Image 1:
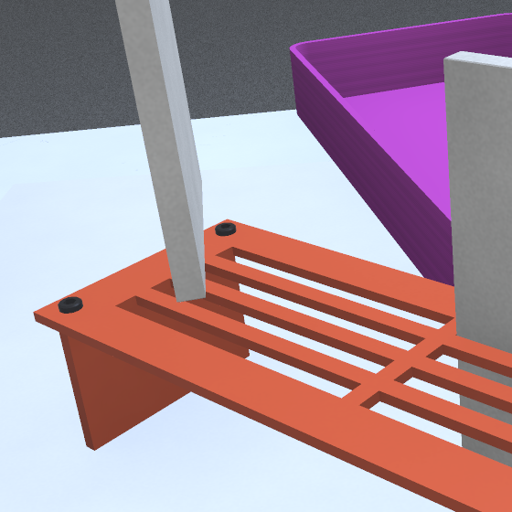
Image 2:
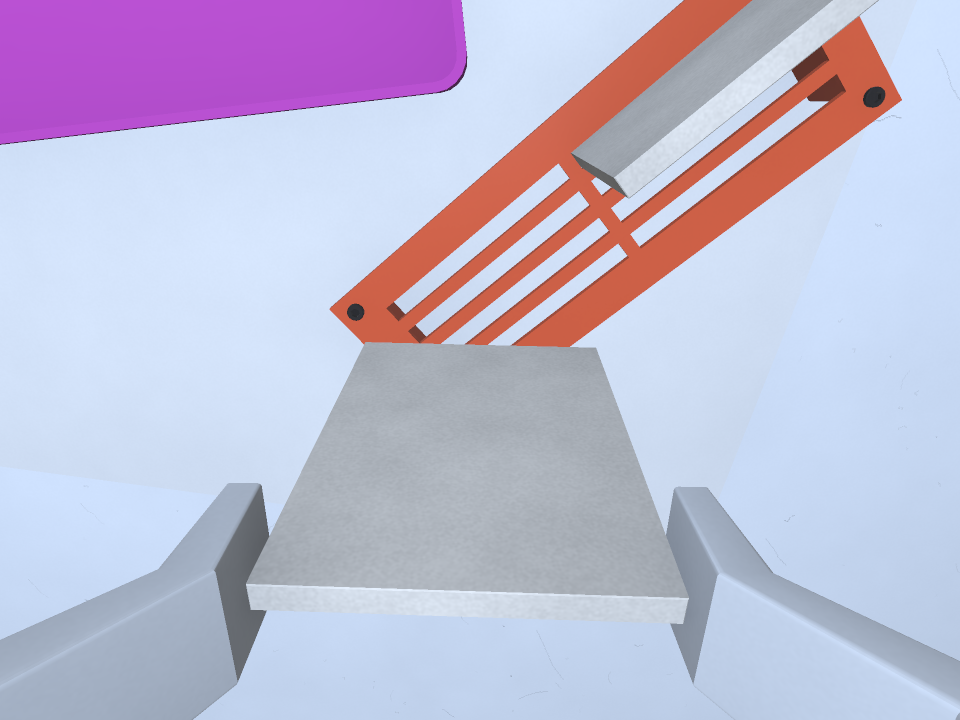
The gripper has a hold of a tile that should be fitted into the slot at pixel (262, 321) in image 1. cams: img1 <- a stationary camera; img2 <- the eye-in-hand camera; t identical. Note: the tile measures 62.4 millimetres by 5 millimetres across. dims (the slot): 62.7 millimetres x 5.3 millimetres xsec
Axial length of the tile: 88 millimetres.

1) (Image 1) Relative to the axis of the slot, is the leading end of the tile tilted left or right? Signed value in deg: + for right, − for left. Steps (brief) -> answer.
Leading end at (191, 233)
30 mm back along its center line: (162, 85)
If it were straight, that would be at (166, 86)
The difference has a component of 3.7 px left
At about 5.49 px/mm, that's 3.7 / 5.49 = 0.7 mm
Its back end leans asin(0.7 / 30) = 1° that way, so its leading end points right
Answer: 1
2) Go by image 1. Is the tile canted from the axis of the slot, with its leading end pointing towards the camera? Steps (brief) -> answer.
If it were straight, the tile would be seen about 67° from end-on
It's seen about 69° from end-on
Its back end leans 69 - 67 = 2° away from the camera, so its leading end points towards the camera
Answer: yes
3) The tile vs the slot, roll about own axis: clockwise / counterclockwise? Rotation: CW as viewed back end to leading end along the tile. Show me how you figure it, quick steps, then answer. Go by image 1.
Across its leading end, its midline runs from (178, 235) to (203, 231)
Matched to the slot, that would run from (181, 238) to (200, 229)
So it's rolled about 41° clockwise
Answer: clockwise
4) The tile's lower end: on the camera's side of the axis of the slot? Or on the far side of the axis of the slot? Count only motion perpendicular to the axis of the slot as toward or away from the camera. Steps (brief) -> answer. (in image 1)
Image 1: leading end at (191, 233), slot at (262, 321)
Image 2: leading end at (480, 352), slot at (515, 295)
Let g be the gap along the axis, d the offset away from image 1's camera, and s the offset to the right in image 1
s ≈ -11.1 mm
In image 1 it looks 19.1 mm out along the axis: 0.88 g + 0.48 d + 0.01 s = 19.1
In image 2 it looks -12.8 mm across the axis (right is positive): -0.98 d + 0.21 s = -12.8
Solving: g = 16.0 mm, d = 10.7 mm
Answer: far side
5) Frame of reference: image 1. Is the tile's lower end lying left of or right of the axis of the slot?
left
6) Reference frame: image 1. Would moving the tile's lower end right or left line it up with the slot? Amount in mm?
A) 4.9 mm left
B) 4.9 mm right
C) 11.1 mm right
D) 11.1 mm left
C
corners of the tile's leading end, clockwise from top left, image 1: (179, 184), (202, 181), (206, 298), (176, 303)
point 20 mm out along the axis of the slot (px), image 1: (249, 229)
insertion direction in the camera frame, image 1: [0.07, 0.90, 0.44]
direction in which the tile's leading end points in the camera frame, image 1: [0.10, 0.91, 0.41]
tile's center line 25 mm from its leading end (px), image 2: (477, 396)
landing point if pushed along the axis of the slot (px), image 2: (479, 331)
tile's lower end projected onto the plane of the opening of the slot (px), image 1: (203, 305)
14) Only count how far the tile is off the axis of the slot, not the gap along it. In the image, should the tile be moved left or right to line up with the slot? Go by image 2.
Right
